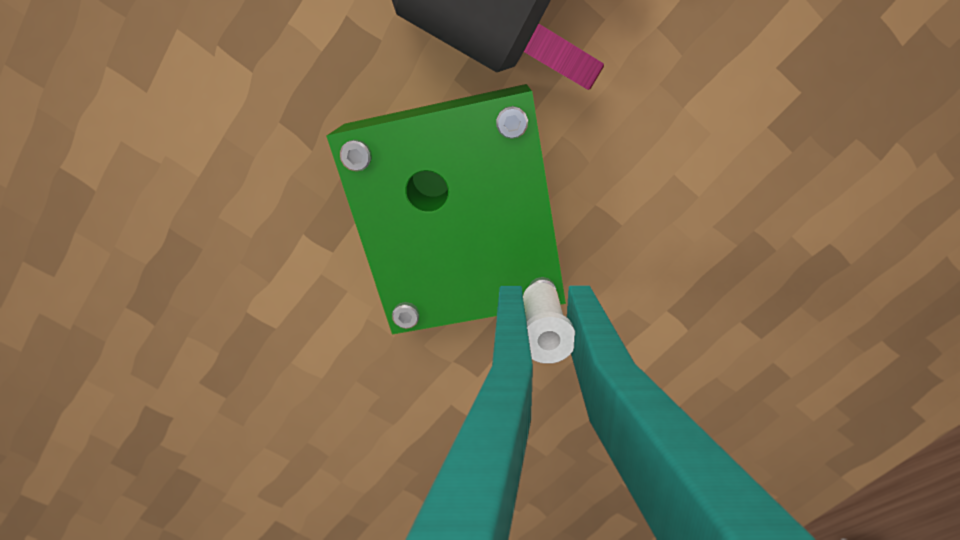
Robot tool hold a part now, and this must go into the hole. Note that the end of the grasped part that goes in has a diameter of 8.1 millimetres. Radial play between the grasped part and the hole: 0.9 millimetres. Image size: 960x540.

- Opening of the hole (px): [427, 192]
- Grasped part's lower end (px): [540, 298]
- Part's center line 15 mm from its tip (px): [547, 332]
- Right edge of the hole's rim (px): [448, 192]
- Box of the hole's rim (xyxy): [406, 171, 447, 211]
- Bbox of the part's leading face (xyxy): [523, 282, 557, 313]
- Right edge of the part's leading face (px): [557, 298]
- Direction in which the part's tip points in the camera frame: [0.00, -0.42, 0.91]
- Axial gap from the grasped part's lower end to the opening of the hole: 11.2 mm
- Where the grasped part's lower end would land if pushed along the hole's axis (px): [536, 277]
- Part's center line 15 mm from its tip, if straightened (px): [547, 332]
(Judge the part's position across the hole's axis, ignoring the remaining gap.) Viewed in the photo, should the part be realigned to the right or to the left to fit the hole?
Left
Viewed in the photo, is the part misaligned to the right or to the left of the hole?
Right
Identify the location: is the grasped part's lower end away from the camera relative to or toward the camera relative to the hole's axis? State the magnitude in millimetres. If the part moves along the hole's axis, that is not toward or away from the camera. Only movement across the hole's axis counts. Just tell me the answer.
Away, 22.1 mm
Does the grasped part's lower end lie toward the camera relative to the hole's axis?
No
